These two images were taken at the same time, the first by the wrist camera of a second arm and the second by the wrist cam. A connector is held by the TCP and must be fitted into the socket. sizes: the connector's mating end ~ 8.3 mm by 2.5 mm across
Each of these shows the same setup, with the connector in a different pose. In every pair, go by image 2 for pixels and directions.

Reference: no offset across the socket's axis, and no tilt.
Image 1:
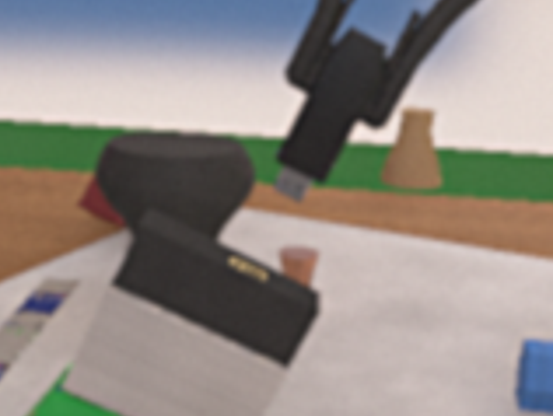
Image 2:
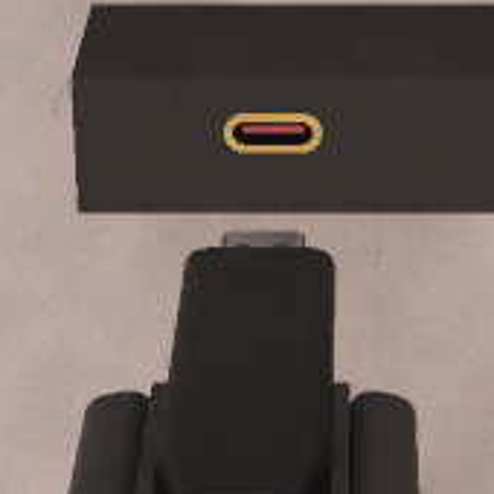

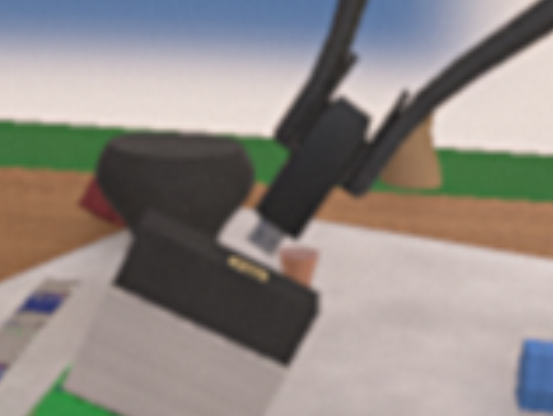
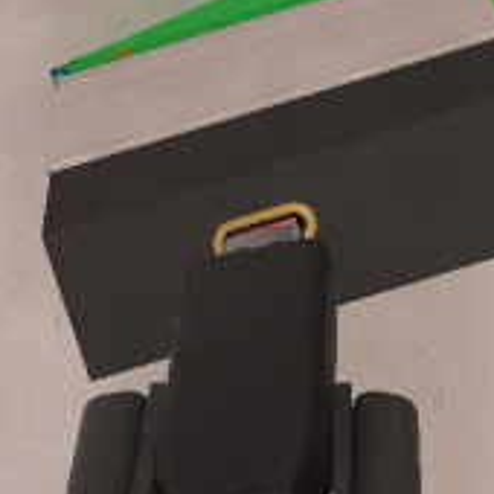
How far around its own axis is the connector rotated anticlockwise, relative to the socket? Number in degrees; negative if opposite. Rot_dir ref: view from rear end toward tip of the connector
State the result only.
-2.1
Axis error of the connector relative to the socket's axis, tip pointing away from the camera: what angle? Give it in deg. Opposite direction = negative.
-8.6
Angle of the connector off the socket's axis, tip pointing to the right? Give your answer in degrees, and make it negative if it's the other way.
+6.2

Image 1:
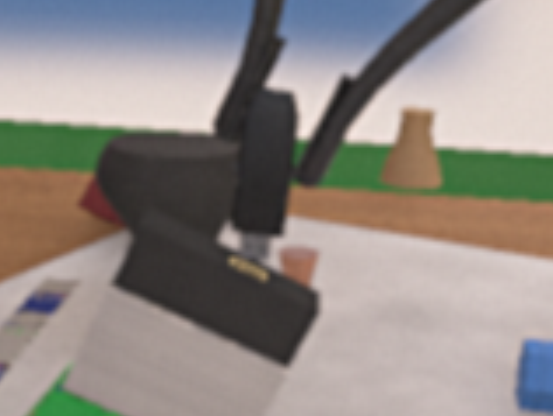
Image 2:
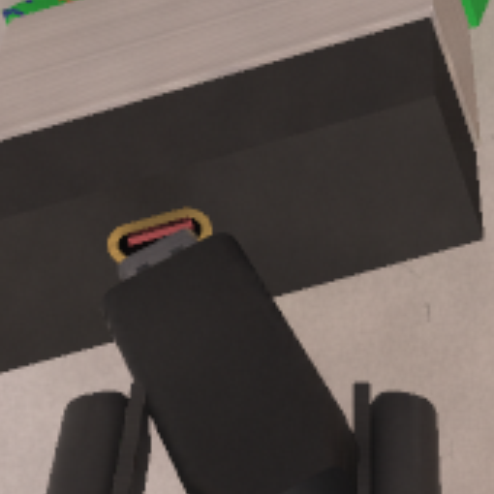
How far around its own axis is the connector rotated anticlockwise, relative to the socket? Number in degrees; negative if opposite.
+2.7
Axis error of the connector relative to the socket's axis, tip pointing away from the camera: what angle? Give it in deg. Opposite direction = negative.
+4.6
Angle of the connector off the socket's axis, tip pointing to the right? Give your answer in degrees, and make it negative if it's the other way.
-19.9

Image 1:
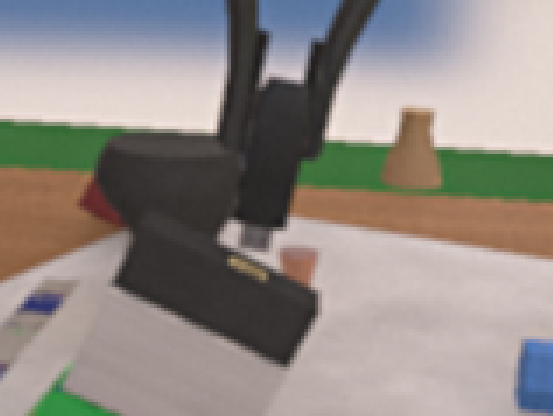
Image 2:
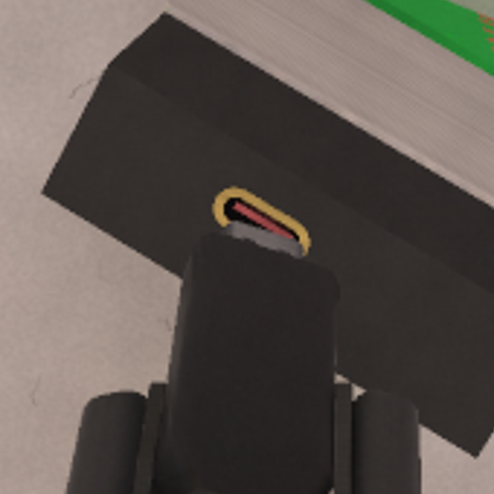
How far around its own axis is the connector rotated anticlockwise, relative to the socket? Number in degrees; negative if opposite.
+6.4
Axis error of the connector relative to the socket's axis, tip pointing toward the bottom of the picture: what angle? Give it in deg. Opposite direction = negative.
-8.3
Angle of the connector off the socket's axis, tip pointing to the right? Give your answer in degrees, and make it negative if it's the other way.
-12.6

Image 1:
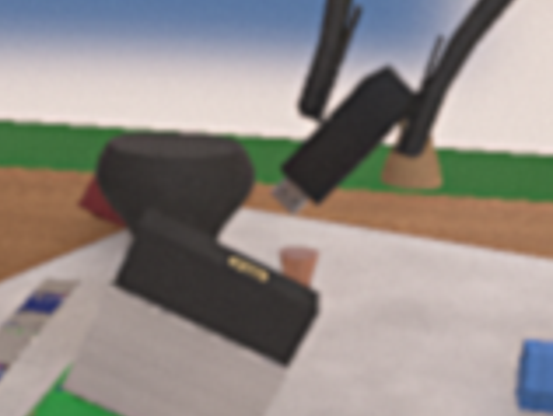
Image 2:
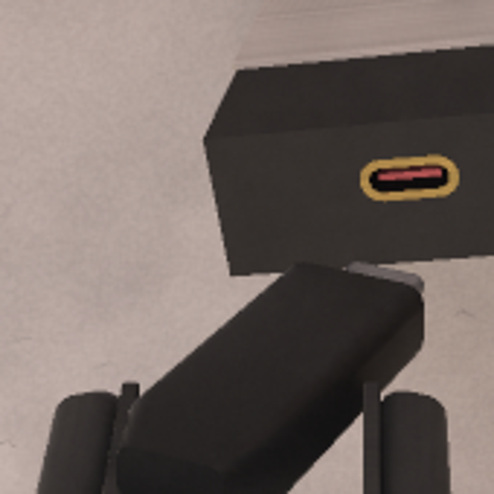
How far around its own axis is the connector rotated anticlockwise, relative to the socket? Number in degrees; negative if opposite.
-9.6
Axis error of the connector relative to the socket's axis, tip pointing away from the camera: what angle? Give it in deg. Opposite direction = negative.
+1.4
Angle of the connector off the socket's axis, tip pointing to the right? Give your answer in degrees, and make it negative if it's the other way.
+16.6
